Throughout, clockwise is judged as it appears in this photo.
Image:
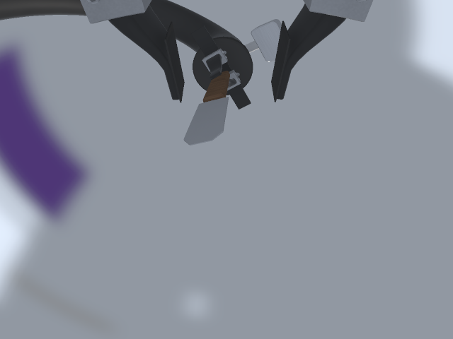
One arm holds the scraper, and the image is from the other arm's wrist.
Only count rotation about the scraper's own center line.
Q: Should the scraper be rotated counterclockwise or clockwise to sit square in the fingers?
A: Counterclockwise
